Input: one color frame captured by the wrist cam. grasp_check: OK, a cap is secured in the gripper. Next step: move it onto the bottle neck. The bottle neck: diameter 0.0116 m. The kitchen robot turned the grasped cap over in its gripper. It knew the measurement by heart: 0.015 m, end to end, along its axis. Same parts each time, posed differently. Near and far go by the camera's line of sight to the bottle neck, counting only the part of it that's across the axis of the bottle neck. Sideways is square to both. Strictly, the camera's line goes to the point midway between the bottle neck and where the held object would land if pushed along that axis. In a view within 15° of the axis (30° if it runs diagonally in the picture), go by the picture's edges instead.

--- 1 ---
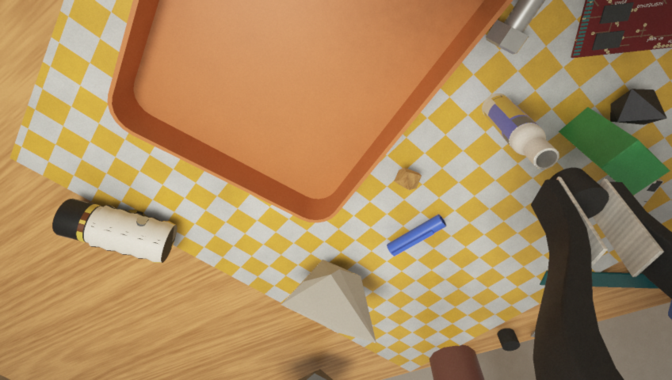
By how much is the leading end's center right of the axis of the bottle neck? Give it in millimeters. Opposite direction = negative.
-1.4
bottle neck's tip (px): (546, 159)
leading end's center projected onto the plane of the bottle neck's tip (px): (542, 159)
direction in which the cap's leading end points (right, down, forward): [-0.03, -0.59, 0.80]

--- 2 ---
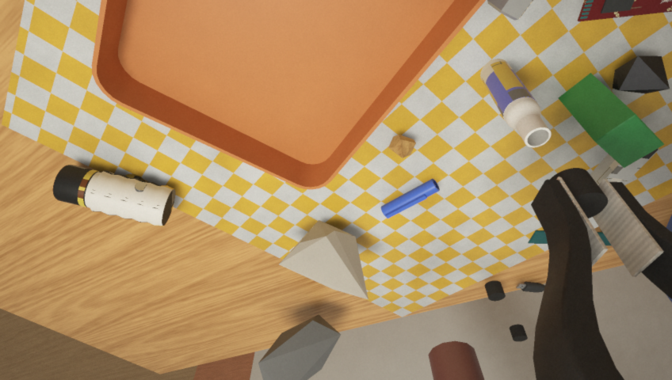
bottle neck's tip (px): (538, 137)
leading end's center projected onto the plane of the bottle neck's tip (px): (542, 145)
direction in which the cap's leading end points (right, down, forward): [0.02, -0.71, 0.70]
